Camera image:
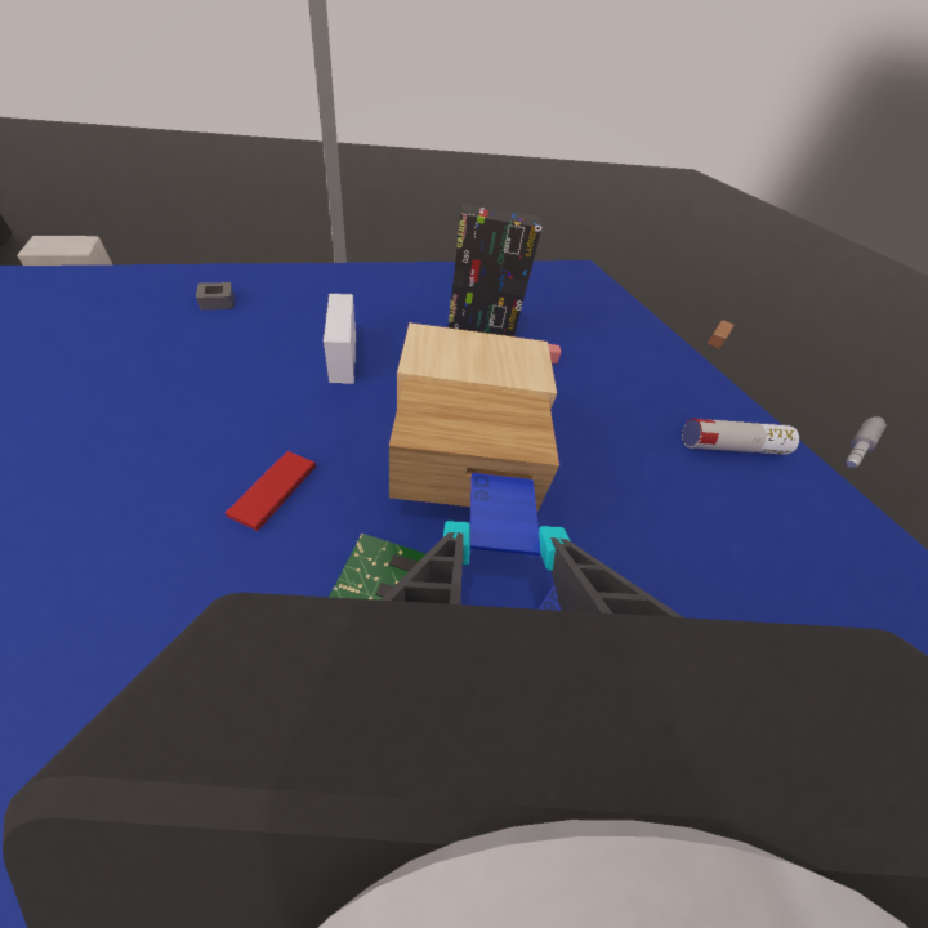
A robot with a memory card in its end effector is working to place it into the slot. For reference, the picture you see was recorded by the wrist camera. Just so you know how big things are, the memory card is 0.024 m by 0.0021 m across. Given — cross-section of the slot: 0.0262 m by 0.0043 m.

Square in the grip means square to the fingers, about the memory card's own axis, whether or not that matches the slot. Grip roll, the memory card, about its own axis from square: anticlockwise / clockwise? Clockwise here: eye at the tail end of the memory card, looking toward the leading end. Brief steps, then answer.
Across its leading end, its midline runs from (471, 474) to (532, 480)
Square in the fingers, that would run from (471, 476) to (533, 478)
So it's rolled about 6° clockwise
Answer: Clockwise
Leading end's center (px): (502, 477)
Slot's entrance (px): (500, 475)
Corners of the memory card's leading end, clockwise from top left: (471, 472), (533, 479), (531, 482), (471, 475)
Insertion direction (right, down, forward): [0.04, -0.74, 0.67]
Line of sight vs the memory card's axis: 50°
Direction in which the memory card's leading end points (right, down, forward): [0.04, -0.74, 0.67]
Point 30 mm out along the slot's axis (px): (502, 542)
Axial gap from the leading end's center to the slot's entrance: 1.4 mm
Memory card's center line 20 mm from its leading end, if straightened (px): (503, 520)
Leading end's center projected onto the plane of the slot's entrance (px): (502, 474)
